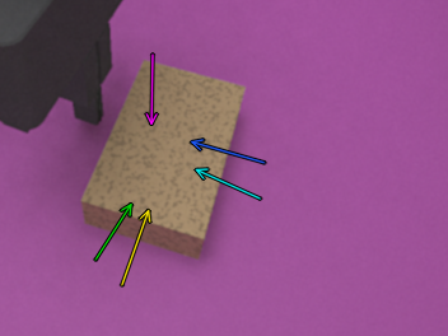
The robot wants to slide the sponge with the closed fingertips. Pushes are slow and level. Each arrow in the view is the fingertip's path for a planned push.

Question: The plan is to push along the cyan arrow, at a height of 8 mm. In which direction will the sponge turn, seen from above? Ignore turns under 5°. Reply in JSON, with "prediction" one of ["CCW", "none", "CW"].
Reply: {"prediction": "none"}
